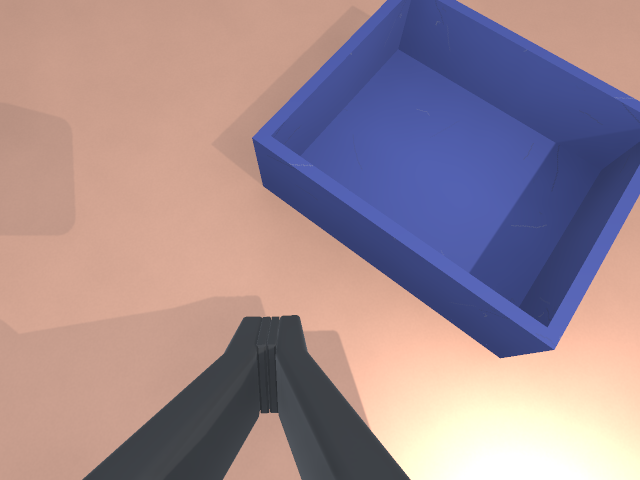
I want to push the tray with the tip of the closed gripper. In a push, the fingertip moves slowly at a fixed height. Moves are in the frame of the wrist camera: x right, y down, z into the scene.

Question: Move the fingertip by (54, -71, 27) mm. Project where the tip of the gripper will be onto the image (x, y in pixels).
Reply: (436, 122)

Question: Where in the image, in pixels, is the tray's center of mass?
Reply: (449, 164)

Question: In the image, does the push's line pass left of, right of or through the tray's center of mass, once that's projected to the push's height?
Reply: Left of it

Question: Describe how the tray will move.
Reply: It slides, and turns clockwise by about 20° (seen from above).
